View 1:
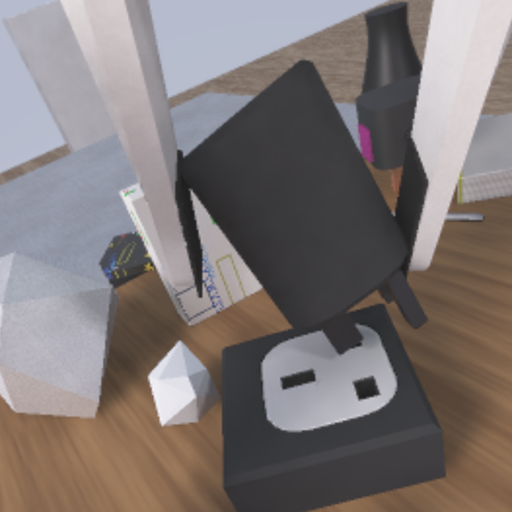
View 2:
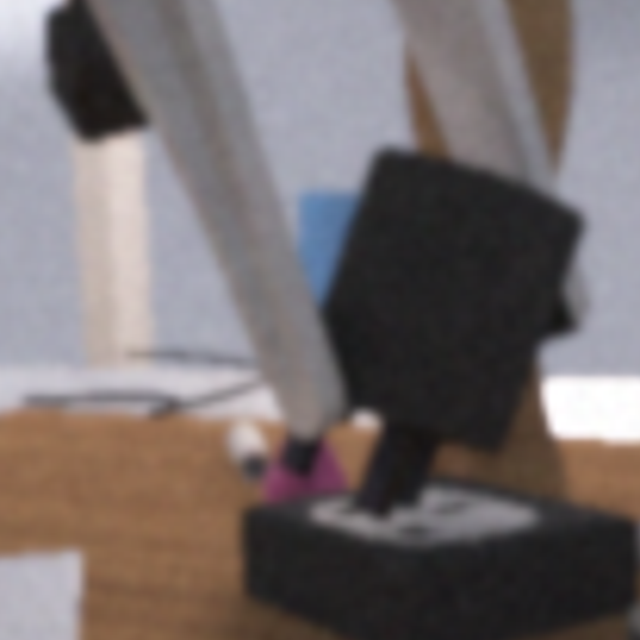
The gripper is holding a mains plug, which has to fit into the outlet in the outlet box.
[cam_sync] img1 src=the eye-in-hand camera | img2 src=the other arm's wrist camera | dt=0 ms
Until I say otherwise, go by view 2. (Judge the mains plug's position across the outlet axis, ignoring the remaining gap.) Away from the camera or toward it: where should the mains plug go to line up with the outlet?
Away from it

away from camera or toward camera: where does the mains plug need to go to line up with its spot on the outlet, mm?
away from camera, 13.5 mm

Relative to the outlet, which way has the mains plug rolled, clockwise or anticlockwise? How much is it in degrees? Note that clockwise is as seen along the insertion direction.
7 degrees anticlockwise

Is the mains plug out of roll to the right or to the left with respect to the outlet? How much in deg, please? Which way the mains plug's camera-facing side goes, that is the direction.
7 degrees right

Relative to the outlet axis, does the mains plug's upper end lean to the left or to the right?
Right

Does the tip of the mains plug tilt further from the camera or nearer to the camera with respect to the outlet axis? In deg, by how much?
3 degrees nearer

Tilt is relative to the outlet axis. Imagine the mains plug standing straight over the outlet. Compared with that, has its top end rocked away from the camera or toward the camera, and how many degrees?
Away from the camera, 3 degrees.
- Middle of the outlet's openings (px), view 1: [324, 372]
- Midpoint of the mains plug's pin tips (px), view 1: [373, 329]
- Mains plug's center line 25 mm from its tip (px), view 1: [324, 251]
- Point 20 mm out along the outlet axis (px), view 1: [307, 310]
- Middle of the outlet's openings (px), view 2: [421, 513]
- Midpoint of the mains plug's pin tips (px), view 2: [367, 500]
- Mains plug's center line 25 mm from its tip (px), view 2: [414, 369]
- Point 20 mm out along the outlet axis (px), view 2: [419, 409]
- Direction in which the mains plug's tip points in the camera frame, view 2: [-0.33, 0.93, 0.14]
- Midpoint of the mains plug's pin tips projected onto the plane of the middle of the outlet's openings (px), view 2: [368, 530]
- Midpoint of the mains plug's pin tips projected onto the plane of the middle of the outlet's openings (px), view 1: [376, 345]
